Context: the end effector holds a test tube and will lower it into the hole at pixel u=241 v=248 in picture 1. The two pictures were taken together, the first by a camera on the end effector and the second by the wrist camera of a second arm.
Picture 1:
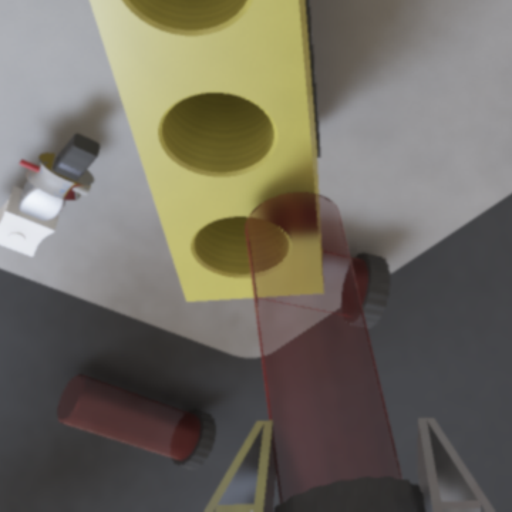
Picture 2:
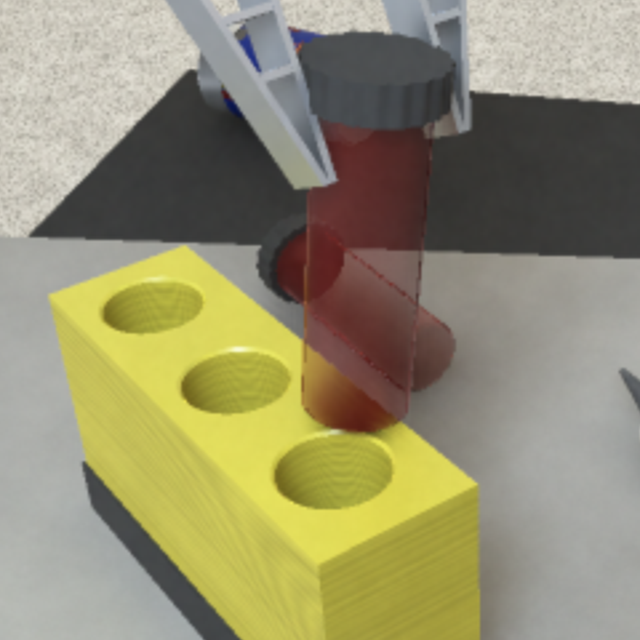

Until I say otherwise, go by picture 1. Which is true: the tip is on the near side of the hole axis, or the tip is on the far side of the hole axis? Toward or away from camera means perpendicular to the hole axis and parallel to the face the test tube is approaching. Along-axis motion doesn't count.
near side
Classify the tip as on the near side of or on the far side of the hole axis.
near side
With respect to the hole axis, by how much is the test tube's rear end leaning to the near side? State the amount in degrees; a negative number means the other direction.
0
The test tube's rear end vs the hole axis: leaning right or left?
right
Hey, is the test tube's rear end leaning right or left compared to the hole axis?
right
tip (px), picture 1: x=292, y=220
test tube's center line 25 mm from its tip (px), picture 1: x=308, y=310
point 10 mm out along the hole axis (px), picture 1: x=240, y=281
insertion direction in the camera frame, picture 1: [-0.04, -0.73, 0.68]
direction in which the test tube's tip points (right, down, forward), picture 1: [-0.16, -0.73, 0.67]
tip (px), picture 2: x=355, y=405
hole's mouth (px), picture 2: x=333, y=468
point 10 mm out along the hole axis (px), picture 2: x=329, y=428
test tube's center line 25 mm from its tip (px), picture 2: x=361, y=301
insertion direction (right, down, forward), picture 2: [0.04, 0.79, 0.61]
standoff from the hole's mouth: 2.2 mm
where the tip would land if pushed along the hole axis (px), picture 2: x=355, y=413
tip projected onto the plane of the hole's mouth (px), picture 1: x=292, y=213
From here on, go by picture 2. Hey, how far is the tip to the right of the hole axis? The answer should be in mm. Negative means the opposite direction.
5.5
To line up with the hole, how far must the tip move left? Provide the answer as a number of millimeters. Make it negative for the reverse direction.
5.5
